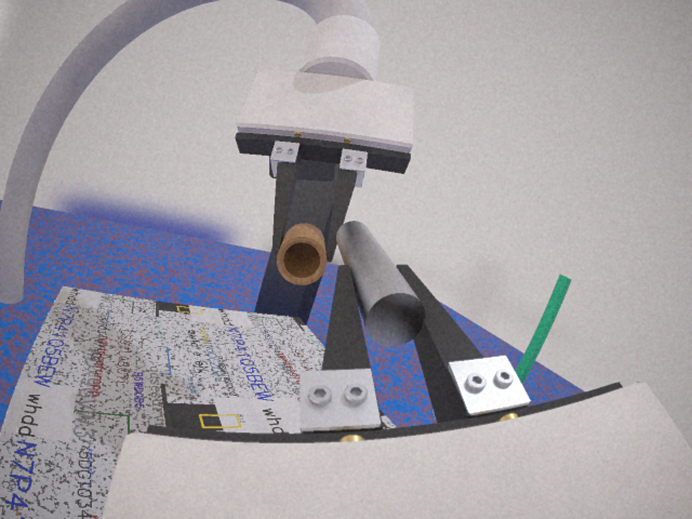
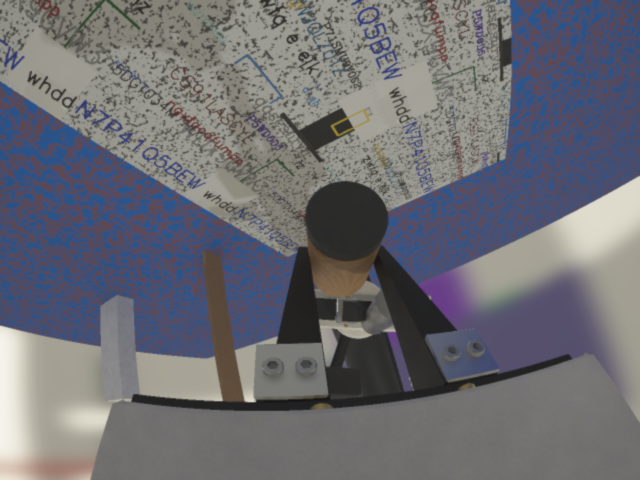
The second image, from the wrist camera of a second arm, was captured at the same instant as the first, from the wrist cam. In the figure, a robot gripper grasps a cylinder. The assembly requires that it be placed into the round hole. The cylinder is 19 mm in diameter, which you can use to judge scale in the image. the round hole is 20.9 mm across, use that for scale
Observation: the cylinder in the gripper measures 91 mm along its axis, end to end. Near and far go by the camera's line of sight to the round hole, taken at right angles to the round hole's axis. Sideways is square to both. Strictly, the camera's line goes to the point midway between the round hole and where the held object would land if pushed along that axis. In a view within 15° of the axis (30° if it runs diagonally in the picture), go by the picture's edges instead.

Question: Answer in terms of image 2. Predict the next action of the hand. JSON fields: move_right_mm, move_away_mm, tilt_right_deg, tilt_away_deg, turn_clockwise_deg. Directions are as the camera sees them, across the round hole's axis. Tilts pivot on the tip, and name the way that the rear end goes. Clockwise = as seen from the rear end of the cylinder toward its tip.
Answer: {"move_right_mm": -31.7, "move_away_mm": 2.1, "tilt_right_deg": 0, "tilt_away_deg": -5, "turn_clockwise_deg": 0}
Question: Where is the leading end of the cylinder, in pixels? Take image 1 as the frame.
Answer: x=353, y=237
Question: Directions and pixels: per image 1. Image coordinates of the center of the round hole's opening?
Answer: x=301, y=261
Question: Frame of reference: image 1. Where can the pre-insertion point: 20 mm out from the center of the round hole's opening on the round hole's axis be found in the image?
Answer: x=300, y=272
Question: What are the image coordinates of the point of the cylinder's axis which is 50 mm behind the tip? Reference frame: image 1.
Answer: x=370, y=271
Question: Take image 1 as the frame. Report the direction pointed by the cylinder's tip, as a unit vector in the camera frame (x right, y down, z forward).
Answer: [-0.13, -0.36, 0.92]
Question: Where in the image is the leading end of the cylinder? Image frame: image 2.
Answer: x=395, y=301
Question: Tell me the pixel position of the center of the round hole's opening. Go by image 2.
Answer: x=339, y=269
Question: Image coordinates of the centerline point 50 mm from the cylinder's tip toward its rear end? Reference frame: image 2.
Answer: x=381, y=315
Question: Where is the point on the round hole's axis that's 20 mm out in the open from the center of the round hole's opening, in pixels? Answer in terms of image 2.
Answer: x=337, y=281
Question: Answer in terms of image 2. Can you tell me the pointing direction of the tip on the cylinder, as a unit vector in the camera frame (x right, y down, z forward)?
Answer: [-0.04, -0.34, -0.94]
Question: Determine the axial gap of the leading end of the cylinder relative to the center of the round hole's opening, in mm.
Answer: 2.7 mm
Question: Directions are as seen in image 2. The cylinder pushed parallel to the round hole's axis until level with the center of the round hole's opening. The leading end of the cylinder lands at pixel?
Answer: x=396, y=299
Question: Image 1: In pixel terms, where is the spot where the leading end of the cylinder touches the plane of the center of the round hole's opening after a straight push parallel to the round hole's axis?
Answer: x=352, y=236
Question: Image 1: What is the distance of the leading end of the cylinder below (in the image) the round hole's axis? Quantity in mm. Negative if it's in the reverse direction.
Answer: -13.5
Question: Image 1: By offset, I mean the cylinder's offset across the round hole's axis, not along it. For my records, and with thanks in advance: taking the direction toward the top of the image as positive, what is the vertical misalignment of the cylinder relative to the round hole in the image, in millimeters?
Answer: +13.5 mm
